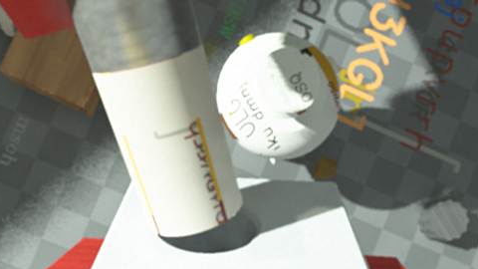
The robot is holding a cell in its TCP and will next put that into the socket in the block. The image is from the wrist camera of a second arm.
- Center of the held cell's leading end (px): (196, 213)
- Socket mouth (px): (208, 224)
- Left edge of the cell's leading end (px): (150, 224)
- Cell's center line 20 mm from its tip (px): (164, 110)
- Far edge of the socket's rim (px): (208, 202)
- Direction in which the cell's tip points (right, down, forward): [0.22, 0.85, 0.48]
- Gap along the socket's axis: 2.4 mm
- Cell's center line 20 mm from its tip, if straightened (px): (195, 109)
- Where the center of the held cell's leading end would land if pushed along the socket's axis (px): (196, 223)
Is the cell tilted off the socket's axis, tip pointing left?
No
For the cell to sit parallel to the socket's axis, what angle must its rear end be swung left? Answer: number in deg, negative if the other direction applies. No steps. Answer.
-15
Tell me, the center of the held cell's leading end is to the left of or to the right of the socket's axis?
Left
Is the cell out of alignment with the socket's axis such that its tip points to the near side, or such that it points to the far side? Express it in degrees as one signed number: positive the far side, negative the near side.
-4
